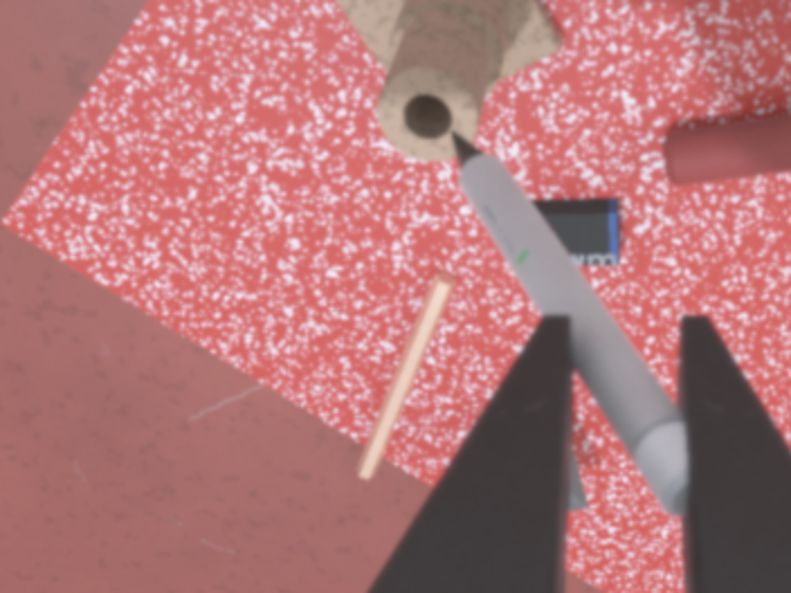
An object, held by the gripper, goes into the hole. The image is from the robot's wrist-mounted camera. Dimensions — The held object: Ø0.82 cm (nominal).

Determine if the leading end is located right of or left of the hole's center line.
Right
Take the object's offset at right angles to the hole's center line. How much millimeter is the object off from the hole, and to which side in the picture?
4.9 mm to the right
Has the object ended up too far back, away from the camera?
No
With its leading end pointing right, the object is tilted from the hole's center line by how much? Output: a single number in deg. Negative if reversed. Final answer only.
-23
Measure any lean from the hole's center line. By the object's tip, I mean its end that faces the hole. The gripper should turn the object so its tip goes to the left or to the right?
So the tip goes to the right.
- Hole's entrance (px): [427, 117]
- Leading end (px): [453, 132]
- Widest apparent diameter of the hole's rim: 51 px
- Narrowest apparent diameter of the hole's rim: 44 px
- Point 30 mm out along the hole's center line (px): [401, 203]
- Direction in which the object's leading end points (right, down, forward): [-0.40, -0.61, 0.68]
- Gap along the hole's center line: 8.5 mm
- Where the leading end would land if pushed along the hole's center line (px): [458, 110]
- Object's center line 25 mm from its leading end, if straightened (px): [433, 207]
